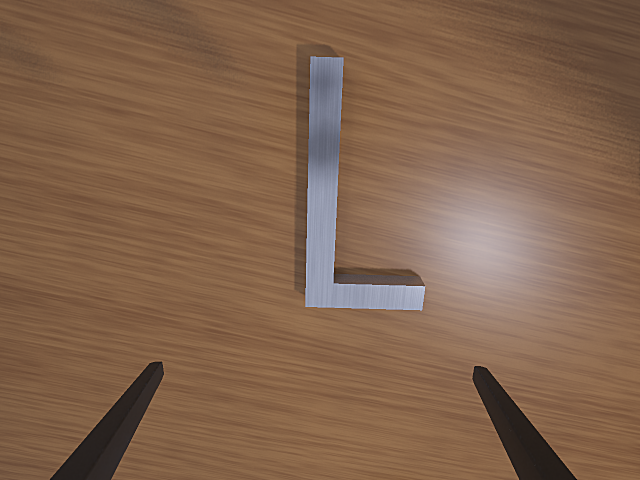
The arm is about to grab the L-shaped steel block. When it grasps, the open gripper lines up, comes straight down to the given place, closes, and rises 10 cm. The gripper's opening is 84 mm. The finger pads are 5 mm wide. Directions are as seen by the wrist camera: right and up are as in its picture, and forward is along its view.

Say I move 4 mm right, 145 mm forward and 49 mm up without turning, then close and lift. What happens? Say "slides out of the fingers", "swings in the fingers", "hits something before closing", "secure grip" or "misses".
secure grip

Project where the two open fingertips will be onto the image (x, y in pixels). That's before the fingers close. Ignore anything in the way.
[257, 217] and [392, 219]

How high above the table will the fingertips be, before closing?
8 mm

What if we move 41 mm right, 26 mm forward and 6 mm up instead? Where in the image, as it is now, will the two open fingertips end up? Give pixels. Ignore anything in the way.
[315, 326] and [567, 330]
